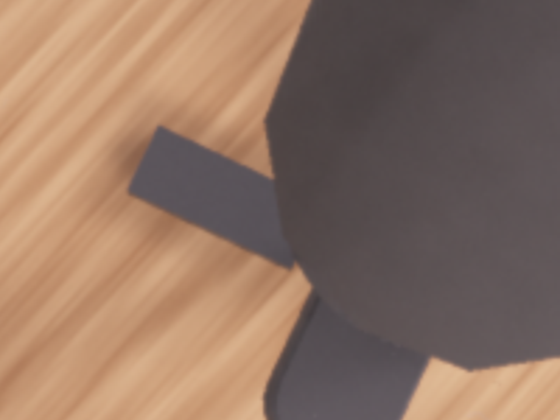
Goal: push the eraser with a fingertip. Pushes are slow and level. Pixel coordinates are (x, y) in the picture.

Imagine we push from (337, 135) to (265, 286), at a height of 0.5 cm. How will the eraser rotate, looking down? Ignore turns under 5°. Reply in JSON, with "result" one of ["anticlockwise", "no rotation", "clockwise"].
{"result": "clockwise"}
